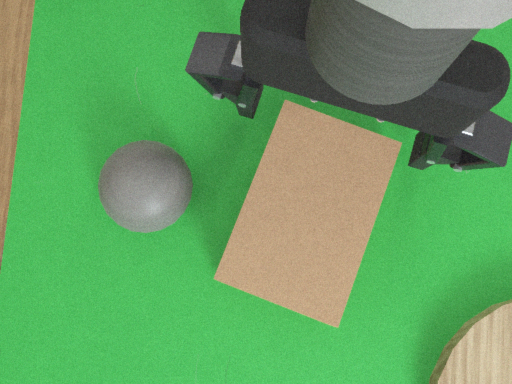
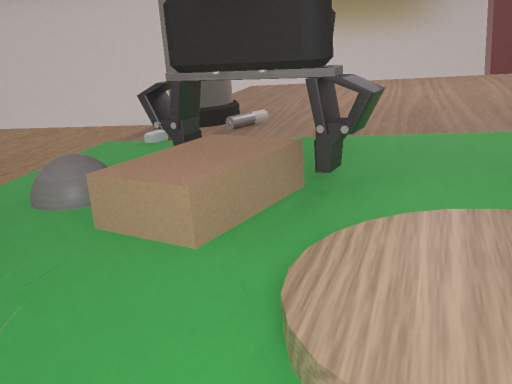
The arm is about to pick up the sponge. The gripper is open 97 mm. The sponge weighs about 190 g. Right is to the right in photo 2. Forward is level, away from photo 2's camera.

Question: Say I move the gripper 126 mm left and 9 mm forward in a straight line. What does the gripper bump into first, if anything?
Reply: The sponge
